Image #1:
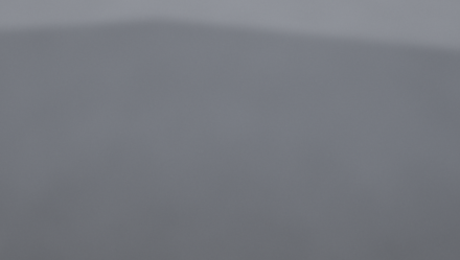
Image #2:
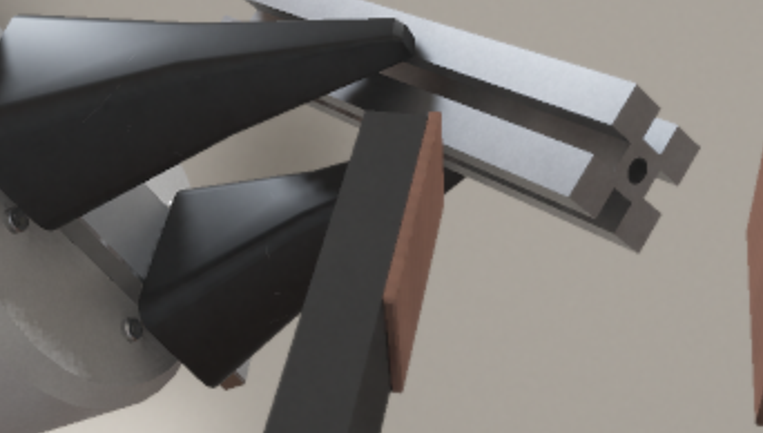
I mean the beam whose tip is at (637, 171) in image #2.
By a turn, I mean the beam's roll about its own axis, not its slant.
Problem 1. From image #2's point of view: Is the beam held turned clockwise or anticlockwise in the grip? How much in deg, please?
anticlockwise, 15°
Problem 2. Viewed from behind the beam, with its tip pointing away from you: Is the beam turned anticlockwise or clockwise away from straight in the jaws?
clockwise
